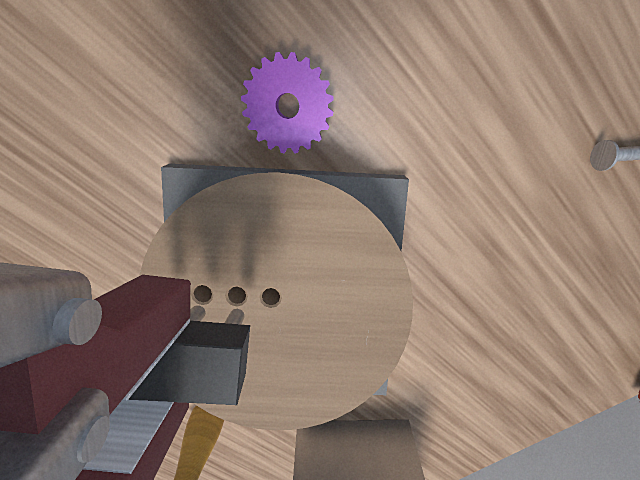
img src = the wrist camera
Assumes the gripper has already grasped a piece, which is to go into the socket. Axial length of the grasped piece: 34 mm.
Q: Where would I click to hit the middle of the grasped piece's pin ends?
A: (197, 312)

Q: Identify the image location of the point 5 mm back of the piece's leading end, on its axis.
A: (192, 318)

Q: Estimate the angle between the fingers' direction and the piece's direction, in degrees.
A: 9

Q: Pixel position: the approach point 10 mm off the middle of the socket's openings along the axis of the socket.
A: (228, 307)

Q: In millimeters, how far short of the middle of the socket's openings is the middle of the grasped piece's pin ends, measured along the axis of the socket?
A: 12.5 mm

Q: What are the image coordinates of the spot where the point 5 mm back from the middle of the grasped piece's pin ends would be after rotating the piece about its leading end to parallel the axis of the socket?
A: (191, 319)

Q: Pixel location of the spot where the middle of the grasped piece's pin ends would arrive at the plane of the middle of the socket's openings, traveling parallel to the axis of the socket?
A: (211, 297)

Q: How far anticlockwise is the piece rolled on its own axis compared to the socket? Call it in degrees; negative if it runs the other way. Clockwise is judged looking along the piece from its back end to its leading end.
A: -4

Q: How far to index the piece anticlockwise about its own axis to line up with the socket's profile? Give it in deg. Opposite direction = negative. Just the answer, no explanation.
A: 4

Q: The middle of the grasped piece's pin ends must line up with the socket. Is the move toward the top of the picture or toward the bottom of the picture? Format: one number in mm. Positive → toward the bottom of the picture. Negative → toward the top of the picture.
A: -0.6

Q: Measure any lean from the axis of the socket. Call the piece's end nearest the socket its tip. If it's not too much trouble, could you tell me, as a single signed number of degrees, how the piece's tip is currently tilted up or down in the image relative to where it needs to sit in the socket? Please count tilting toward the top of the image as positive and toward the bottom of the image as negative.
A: -4°
